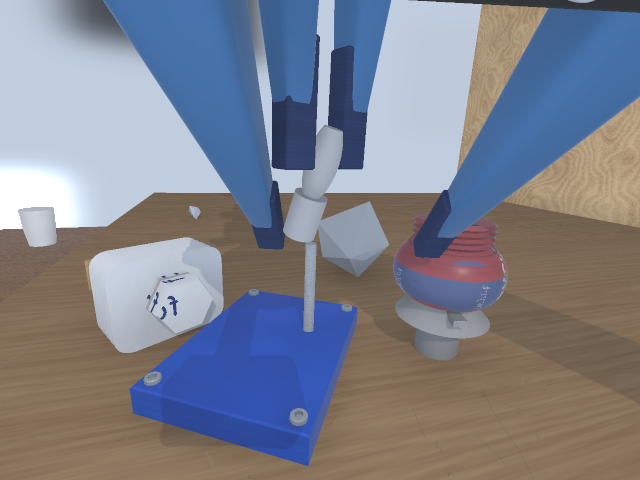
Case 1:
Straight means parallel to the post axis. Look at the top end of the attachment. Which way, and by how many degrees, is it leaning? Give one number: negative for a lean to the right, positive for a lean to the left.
-16°

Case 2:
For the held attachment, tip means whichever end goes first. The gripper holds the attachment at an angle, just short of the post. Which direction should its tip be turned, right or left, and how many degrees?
Right, 16 degrees

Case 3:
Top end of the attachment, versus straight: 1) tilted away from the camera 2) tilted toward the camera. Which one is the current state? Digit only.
2

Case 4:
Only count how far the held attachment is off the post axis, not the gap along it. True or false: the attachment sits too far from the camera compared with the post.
False

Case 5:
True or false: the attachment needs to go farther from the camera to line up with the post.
True

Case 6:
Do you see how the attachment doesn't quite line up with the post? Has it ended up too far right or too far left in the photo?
It's ended up too far left.

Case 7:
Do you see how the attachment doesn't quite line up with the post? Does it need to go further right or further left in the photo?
It needs to go further right.

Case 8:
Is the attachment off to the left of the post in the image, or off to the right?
It's off to the left.
